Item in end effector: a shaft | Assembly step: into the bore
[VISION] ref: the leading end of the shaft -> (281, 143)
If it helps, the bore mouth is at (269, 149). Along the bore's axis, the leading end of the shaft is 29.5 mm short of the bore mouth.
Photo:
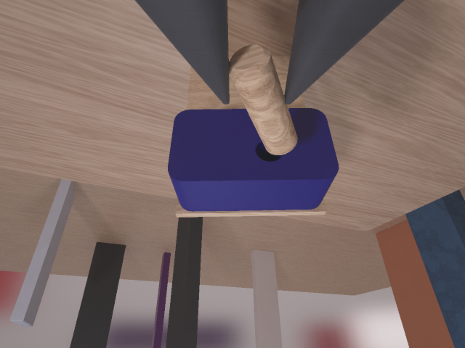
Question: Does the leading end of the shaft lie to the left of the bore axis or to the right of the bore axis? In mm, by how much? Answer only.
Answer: Right, 6.0 mm
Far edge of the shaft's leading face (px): (283, 133)
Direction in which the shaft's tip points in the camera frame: [0.36, 0.50, 0.79]
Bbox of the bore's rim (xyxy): [256, 139, 283, 160]
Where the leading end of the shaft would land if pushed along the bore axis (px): (275, 174)
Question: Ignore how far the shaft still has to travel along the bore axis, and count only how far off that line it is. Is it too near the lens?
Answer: Yes
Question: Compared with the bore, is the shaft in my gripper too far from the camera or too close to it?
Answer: It's too close to the camera.
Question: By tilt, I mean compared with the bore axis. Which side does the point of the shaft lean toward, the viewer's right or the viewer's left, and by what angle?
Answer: The viewer's right, 20°
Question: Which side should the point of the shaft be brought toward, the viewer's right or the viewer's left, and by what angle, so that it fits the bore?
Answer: The viewer's left, 20°
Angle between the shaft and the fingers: 21°
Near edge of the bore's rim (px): (267, 160)
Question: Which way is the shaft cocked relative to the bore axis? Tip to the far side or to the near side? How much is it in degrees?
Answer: Far side, 5°
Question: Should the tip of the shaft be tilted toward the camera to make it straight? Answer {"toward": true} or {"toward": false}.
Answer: {"toward": true}
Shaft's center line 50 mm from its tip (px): (250, 67)
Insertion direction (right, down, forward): [0.00, 0.55, 0.84]
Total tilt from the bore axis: 21°
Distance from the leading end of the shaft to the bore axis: 18.4 mm
